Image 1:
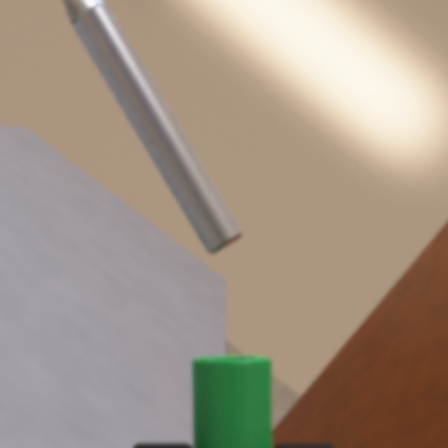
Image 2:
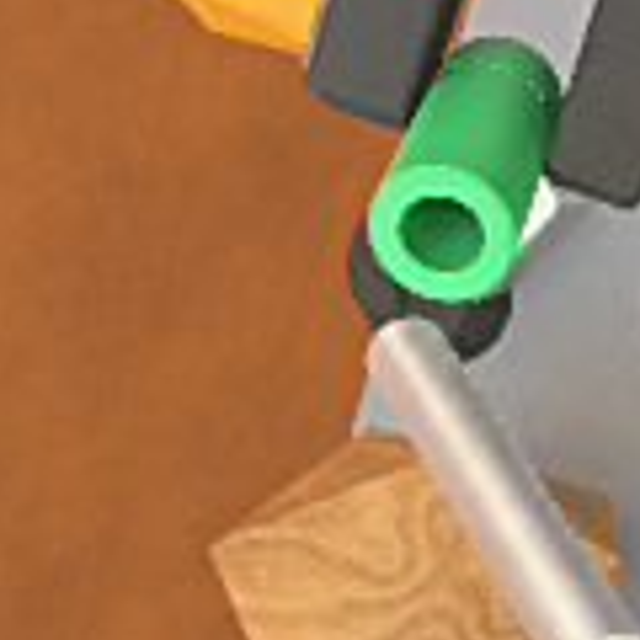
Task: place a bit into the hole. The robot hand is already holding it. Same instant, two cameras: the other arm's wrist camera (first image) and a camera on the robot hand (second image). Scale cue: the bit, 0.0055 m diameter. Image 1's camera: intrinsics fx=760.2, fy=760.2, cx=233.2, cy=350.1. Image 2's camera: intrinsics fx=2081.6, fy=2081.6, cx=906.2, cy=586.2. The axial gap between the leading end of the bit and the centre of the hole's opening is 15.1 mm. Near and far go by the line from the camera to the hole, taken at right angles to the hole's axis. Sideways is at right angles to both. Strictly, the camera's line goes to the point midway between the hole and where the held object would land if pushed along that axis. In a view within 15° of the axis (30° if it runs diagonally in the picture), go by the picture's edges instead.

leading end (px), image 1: (227, 246)
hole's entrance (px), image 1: (231, 357)
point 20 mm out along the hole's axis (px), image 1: (229, 208)
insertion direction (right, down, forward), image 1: [0.01, 1.00, 0.05]
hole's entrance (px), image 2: (441, 236)
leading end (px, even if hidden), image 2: (403, 349)
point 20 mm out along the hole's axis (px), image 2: (386, 367)
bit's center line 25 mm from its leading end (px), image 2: (544, 570)
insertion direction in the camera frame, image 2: [-0.01, -0.57, 0.82]
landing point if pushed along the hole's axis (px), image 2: (443, 251)
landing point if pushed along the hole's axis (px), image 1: (228, 357)

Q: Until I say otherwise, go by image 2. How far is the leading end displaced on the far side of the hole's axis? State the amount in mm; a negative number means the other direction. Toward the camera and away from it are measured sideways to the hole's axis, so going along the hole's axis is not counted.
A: 1

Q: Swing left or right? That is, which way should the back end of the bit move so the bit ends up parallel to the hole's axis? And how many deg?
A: left, 30°

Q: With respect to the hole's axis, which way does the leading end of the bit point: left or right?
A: left

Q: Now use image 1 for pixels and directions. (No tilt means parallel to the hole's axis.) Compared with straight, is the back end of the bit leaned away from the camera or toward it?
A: Toward the camera

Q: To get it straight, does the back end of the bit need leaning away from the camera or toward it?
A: Away from the camera
